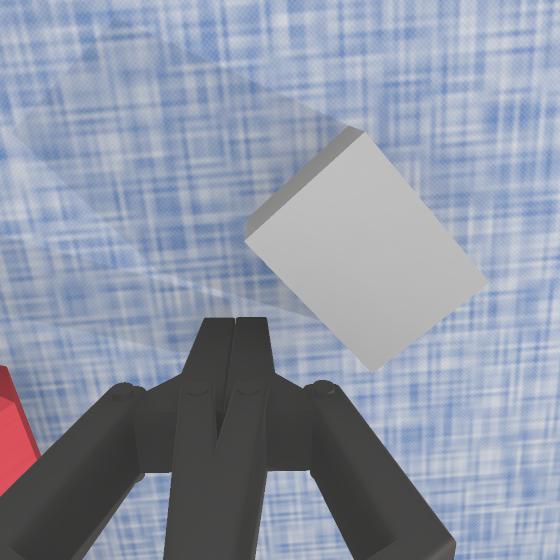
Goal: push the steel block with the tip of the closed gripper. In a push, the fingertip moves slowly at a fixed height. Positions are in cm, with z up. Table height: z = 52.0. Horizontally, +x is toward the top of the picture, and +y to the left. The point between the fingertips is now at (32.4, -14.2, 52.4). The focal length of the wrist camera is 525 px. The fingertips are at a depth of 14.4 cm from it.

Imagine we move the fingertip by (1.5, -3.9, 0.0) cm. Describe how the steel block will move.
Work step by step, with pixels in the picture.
The push goes from (236, 342) to (381, 290).
In the picture, it goes mostly right.
The center of mass is at (360, 247). Projected to the push's height, it's at (355, 239).
The push's line passes below the center of mass.
Pushing right, below the center of mass, turns it counterclockwise.
Answer: It slides, and turns counterclockwise by about 45° (seen from above).

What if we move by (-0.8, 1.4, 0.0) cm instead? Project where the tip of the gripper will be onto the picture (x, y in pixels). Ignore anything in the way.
(185, 367)

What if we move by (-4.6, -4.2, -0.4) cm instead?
(375, 468)
